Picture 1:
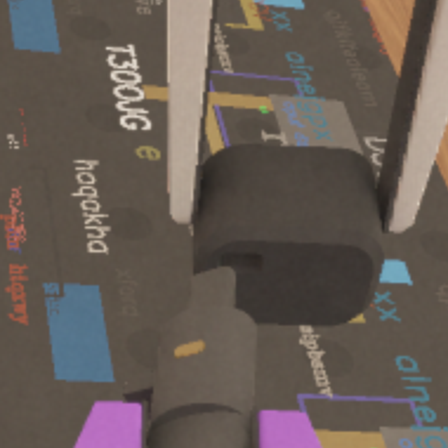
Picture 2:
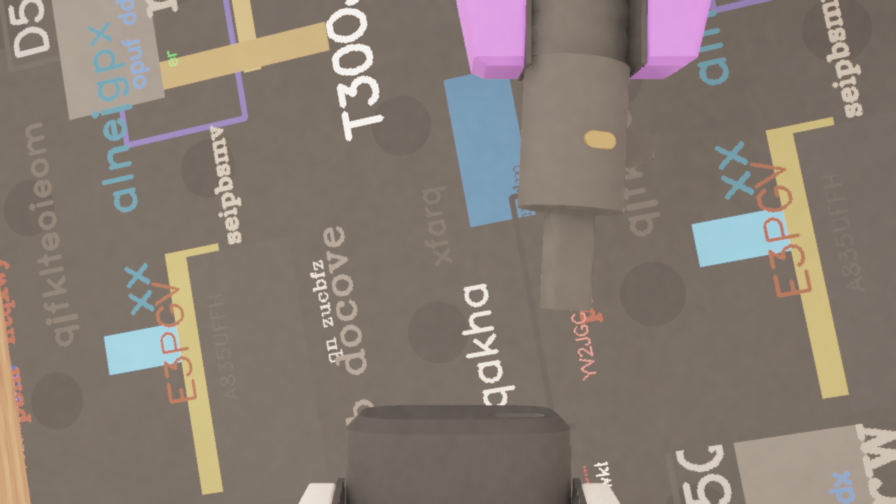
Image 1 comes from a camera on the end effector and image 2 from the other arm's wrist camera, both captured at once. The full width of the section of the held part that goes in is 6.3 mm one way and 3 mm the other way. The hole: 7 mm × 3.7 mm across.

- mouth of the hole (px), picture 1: [241, 262]
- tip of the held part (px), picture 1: [213, 277]
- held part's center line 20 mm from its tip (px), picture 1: [203, 380]
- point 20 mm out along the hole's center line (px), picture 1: [242, 358]
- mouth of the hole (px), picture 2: [516, 415]
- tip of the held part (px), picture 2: [565, 309]
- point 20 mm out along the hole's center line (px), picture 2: [515, 258]
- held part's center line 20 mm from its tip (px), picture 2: [573, 142]
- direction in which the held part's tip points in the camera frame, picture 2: [-0.06, 1.00, -0.04]
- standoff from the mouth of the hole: 13.4 mm
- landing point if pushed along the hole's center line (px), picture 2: [566, 423]
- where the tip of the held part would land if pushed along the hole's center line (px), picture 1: [213, 215]
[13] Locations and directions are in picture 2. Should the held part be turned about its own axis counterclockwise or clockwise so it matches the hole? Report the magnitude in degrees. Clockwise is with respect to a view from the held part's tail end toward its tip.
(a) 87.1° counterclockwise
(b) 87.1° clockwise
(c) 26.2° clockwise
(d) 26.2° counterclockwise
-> c
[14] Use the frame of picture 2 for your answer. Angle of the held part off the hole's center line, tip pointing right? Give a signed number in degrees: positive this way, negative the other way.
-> -3.3
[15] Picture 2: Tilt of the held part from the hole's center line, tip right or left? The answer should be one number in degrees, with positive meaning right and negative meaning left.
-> -3.3
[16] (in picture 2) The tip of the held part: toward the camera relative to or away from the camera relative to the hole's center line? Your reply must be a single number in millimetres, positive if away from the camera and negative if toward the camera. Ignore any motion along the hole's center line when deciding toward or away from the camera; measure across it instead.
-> -8.1
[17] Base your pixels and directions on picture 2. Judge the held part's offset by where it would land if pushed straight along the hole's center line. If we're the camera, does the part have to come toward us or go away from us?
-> away from us
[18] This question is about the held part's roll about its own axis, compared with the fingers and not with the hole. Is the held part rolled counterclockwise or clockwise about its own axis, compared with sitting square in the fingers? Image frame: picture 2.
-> counterclockwise
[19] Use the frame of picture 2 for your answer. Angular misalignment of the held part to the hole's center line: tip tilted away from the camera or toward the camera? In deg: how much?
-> 1.2° away
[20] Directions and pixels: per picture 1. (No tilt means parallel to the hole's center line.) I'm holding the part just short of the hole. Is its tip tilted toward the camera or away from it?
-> Away from the camera.
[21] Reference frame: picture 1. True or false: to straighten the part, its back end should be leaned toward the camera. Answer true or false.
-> false
